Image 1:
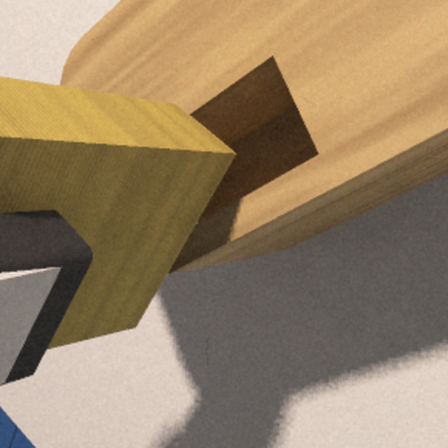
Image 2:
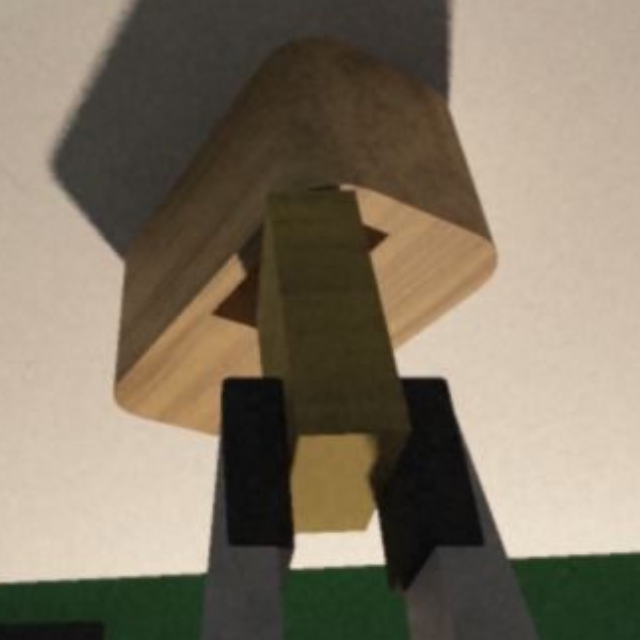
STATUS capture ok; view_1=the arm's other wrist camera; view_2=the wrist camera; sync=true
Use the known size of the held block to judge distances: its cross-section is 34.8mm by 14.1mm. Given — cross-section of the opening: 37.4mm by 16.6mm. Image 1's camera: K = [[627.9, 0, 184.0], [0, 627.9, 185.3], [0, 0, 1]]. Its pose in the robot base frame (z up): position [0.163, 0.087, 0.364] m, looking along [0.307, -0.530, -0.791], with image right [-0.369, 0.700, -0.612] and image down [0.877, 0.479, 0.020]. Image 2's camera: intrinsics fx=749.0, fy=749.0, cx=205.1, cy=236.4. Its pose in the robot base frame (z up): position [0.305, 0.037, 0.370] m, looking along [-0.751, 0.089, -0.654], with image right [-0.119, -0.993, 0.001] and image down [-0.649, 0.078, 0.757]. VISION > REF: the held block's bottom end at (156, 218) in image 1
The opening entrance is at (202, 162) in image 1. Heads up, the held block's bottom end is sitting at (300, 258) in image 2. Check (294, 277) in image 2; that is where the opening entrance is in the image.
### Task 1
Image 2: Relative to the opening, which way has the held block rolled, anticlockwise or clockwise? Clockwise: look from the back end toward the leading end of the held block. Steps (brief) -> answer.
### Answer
Across its leading end, its midline runs from (260, 259) to (339, 257)
Matched to the opening, that would run from (266, 247) to (332, 269)
So it's rolled about 28° anticlockwise
Answer: Anticlockwise
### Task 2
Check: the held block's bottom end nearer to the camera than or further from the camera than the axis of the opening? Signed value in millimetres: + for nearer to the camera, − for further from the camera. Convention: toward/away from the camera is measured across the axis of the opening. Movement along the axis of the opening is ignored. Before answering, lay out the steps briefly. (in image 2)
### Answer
Image 2: leading end at (300, 258), opening at (294, 277)
Image 1: leading end at (156, 218), opening at (202, 162)
Let g be the gap along the axis, d the offset away from image 2's camera, and s the offset to the right in image 2
s ≈ 1.5 mm
In image 2 it looks -3.1 mm out along the axis: 0.79 g + 0.61 d = -3.1
In image 1 it looks 9.2 mm across the axis (down is positive): -0.91 d - 0.42 s = 9.2
Solving: g = 4.4 mm, d = -10.8 mm
Answer: +10.8
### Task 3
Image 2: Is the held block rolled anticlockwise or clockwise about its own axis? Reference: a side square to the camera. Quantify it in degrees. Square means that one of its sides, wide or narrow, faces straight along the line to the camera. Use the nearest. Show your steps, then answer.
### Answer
Across its leading end, its midline runs from (260, 259) to (339, 257)
Square to the camera, that would run from (261, 264) to (340, 252)
So it's rolled about 11° clockwise
Answer: Clockwise, 11°
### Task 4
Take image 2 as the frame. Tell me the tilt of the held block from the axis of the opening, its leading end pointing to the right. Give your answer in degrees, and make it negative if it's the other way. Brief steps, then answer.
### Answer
Leading end at (300, 258)
30 mm back along its center line: (324, 412)
If it were straight, that would be at (317, 412)
The difference has a component of 7.6 px to the right
At about 6.66 px/mm, that's 7.6 / 6.66 = 1.1 mm
Its back end leans asin(1.1 / 30) = 2° that way, so its leading end points to the left
Answer: -2
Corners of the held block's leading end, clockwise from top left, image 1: (177, 104), (237, 153), (137, 327), (90, 272)
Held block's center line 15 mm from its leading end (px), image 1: (87, 222)
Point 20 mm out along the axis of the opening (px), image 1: (116, 161)
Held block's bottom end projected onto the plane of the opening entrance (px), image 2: (298, 240)
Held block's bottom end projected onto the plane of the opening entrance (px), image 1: (173, 217)
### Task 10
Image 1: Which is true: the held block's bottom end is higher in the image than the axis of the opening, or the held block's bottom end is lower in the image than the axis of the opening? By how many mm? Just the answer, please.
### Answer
Lower, 8.8 mm
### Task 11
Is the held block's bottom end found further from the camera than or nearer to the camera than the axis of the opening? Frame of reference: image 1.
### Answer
Further
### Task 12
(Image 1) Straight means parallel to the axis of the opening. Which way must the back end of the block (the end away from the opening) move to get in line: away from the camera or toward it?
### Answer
Toward it
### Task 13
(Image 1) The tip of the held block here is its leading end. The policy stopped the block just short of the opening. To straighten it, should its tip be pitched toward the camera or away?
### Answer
Its tip should be pitched away from the camera.
